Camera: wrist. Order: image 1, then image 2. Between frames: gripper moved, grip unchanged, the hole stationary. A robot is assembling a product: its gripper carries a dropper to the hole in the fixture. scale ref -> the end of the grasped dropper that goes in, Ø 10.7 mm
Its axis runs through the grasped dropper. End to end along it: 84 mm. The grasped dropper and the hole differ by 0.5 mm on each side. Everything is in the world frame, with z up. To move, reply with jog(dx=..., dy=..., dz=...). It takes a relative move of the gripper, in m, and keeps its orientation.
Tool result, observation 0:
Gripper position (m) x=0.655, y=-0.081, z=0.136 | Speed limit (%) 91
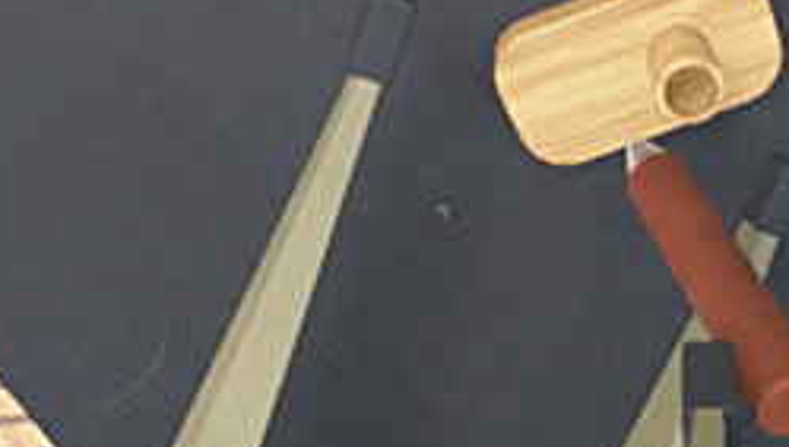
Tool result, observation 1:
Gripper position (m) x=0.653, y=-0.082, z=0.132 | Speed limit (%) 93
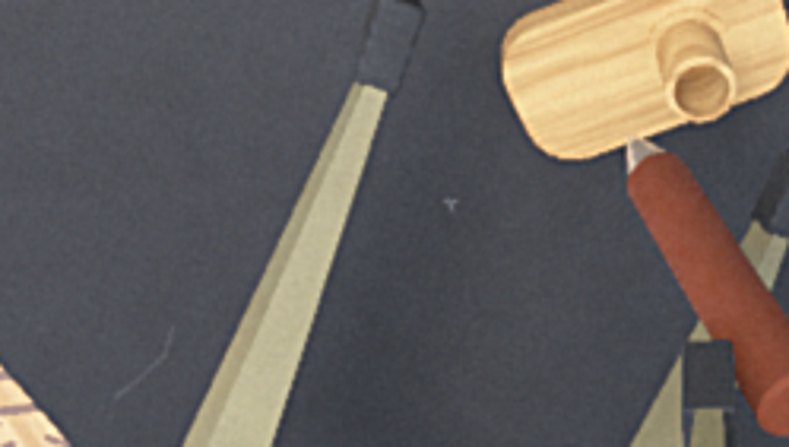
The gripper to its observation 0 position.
jog(dx=0.002, dy=0.001, dz=0.004)

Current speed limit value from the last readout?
93%
